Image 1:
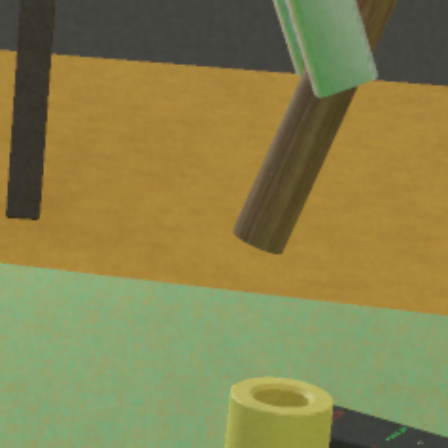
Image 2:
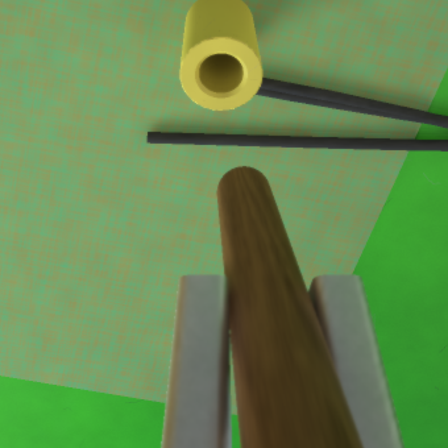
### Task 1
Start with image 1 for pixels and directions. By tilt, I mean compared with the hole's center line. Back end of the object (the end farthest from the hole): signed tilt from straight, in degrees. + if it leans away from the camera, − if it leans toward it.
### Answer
3°

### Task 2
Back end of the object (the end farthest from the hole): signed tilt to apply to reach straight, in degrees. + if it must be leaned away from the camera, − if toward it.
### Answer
-3°

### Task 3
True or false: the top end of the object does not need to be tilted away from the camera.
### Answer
True

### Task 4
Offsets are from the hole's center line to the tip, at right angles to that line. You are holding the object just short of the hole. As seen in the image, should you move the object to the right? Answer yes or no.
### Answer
Yes

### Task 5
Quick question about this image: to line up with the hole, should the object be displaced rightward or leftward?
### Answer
It should be displaced rightward.

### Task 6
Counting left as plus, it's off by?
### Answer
10.4 mm

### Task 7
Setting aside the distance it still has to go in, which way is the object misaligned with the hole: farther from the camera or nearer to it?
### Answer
Nearer

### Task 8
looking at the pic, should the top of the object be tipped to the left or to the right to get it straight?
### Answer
left

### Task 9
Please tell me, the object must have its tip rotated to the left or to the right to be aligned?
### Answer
To the right.
